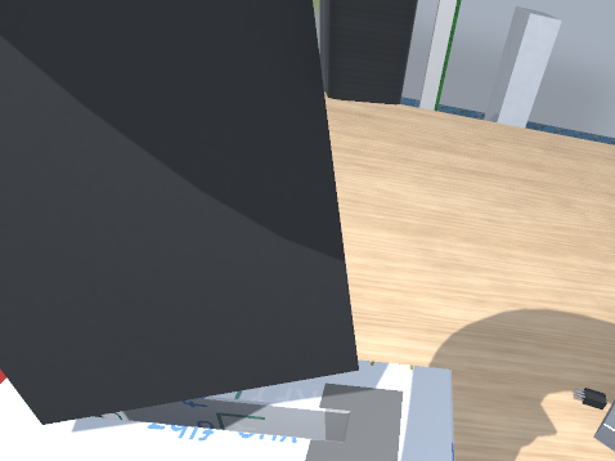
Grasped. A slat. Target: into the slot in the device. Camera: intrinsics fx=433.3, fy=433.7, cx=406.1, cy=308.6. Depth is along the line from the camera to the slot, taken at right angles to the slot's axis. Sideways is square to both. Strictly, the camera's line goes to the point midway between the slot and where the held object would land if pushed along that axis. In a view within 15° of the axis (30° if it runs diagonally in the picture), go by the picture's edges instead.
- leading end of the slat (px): (212, 386)
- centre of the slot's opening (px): (204, 411)
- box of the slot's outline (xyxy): [49, 384, 348, 440]
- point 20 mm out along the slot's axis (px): (176, 325)
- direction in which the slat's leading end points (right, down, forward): [0.03, 0.82, 0.56]
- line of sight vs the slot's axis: 41 deg
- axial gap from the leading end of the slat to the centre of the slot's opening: 6.6 mm
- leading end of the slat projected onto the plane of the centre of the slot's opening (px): (219, 411)
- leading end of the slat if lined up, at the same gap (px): (196, 386)
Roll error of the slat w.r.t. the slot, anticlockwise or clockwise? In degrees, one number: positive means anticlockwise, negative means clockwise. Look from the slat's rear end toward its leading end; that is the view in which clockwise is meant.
16
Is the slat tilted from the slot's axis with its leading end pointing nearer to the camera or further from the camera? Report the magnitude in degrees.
nearer, 8 deg
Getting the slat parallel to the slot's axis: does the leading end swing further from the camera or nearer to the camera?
further
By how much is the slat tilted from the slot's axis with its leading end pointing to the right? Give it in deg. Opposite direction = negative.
4
